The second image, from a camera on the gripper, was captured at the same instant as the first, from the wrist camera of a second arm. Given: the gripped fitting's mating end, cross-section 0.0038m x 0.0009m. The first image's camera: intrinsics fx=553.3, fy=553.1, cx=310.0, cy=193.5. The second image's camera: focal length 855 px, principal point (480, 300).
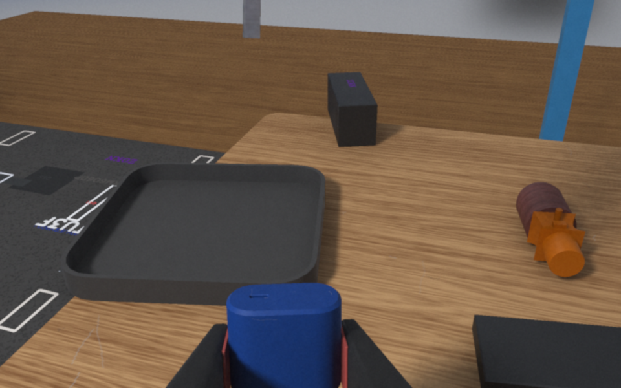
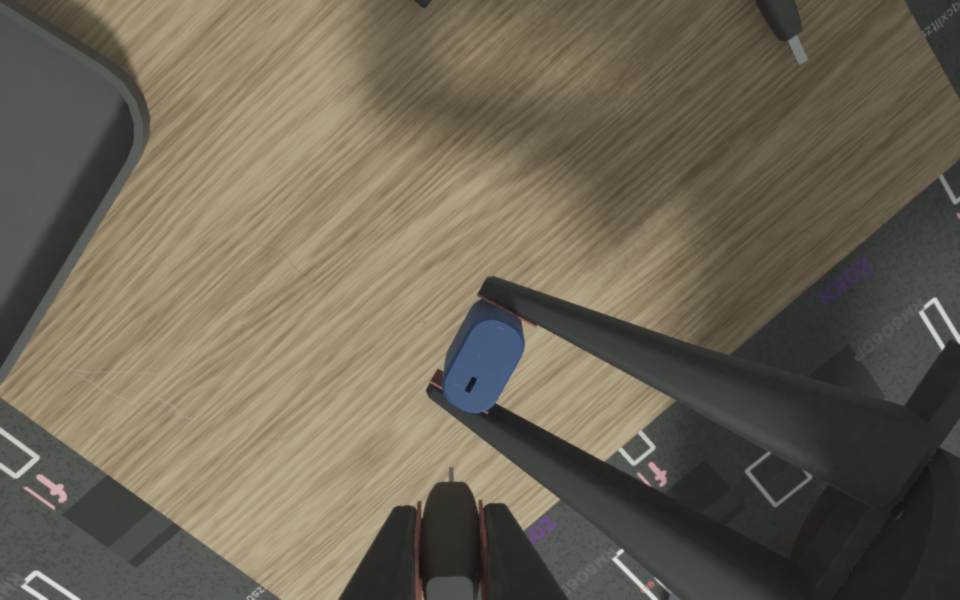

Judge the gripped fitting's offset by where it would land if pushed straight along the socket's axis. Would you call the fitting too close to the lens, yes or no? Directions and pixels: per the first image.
No

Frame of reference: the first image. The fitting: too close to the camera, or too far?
Too far

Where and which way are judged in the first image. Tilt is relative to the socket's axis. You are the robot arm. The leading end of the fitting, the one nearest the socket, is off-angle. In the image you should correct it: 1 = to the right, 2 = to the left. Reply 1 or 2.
1

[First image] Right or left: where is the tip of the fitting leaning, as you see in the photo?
left
